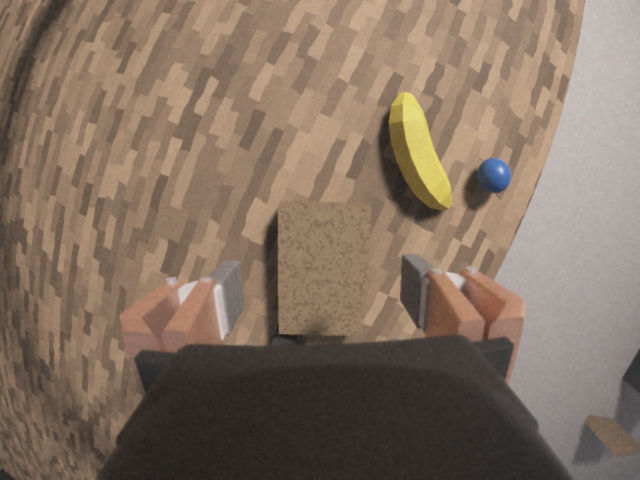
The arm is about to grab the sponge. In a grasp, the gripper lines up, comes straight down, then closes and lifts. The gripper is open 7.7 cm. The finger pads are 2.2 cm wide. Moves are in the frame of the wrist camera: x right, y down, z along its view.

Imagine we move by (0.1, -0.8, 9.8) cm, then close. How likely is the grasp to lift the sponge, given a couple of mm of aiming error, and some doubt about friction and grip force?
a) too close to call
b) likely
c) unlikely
b
